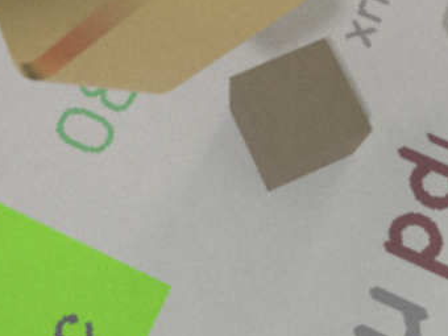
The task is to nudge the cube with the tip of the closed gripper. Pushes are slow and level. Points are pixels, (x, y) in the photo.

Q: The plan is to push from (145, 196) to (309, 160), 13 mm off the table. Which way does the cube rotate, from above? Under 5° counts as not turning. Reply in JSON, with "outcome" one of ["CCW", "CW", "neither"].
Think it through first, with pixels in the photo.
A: In the photo, it goes mostly right.
The center of mass is at (295, 118).
The push's line passes below the center of mass.
Pushing right, below the center of mass, turns it counterclockwise.
Answer: {"outcome": "CCW"}
